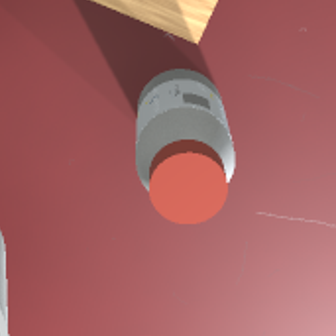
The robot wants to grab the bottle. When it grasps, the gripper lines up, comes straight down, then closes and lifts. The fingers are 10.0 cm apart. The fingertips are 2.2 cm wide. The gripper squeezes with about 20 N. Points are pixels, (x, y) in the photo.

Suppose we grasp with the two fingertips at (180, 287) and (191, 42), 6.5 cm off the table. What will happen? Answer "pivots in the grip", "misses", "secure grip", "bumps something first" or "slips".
secure grip
